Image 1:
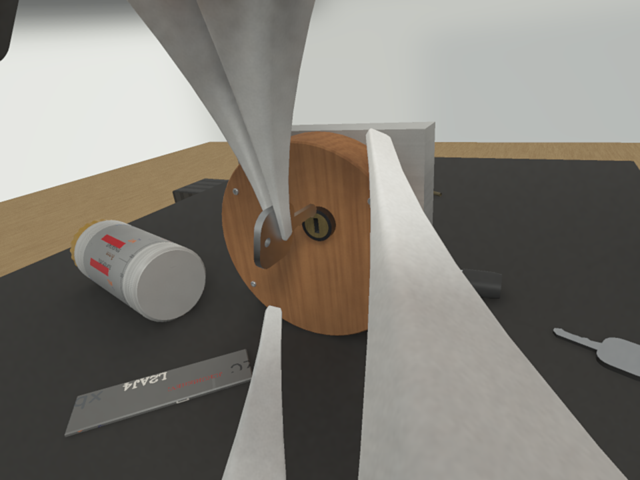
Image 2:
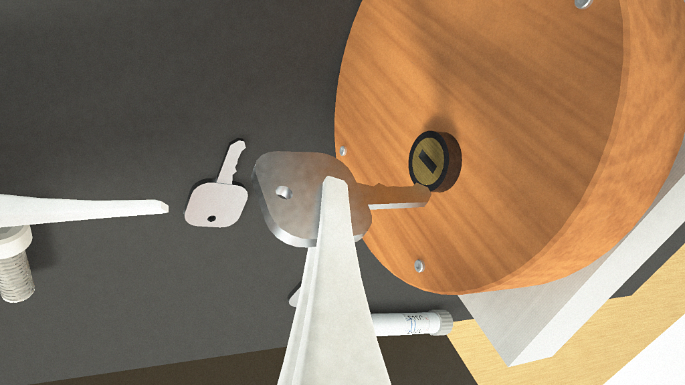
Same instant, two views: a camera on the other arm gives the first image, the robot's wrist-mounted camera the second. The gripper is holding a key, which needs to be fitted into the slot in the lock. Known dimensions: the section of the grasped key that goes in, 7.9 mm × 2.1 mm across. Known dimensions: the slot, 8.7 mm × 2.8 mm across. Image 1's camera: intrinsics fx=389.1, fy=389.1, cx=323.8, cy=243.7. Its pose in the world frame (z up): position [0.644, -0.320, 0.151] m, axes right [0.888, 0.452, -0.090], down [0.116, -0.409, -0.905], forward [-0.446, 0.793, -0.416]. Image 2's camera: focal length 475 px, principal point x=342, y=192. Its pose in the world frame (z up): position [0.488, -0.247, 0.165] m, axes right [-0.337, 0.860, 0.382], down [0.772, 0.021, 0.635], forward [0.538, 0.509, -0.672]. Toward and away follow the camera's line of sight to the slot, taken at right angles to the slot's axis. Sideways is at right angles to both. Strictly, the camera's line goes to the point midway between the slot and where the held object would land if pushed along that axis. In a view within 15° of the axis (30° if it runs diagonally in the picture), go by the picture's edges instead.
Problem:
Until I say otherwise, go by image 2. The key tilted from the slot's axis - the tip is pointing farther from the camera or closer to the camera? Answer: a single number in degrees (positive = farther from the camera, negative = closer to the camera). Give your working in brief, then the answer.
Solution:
If it were straight, the key would be seen about 49° from end-on
It's seen about 48° from end-on
Its tail end leans 49 - 48 = 1° closer to the camera, so its tip points farther from the camera
=> 1

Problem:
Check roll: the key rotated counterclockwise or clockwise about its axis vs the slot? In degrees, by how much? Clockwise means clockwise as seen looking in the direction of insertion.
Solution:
10° clockwise

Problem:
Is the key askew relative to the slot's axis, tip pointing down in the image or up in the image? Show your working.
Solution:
Tip at x=427, y=193
30 mm back along its center line: x=334, y=195
If it were straight, that would be at x=332, y=190
The difference has a component of 4.8 px down in the image
At about 4.12 px/mm, that's 4.8 / 4.12 = 1.2 mm
Its tail end leans asin(1.2 / 30) = 2° that way, so its tip points up in the image
=> Up

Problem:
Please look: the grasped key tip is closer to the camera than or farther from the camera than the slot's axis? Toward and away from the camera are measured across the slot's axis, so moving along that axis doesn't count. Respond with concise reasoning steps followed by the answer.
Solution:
Image 2: tip at x=427, y=193, slot at x=427, y=161
Image 1: tip at x=314, y=209, slot at x=316, y=225
Let g be the gap along the axis, d the offset away from image 2's camera, and s the offset downward in image 2
s ≈ 9.0 mm
In image 2 it looks -0.8 mm out along the axis: 0.76 g + 0.65 d - 0.03 s = -0.8
In image 1 it looks -6.8 mm across the axis (down is positive): 1.0 d + 0.04 s = -6.8
Solving: g = 5.4 mm, d = -7.2 mm
=> Closer

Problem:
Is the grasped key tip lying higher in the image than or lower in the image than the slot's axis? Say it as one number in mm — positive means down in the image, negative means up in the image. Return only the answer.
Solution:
9.0

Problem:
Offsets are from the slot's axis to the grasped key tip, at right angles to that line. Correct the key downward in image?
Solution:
No
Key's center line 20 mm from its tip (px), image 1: x=294, y=222
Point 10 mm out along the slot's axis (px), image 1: x=307, y=233
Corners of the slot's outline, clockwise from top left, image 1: x=313, y=217, x=318, y=218, x=319, y=233, x=314, y=232
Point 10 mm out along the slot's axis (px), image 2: x=400, y=159
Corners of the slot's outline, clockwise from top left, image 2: x=422, y=148, x=437, y=166, x=432, y=174, x=418, y=156
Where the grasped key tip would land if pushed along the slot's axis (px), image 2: x=442, y=193
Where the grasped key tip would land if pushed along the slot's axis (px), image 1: x=319, y=206
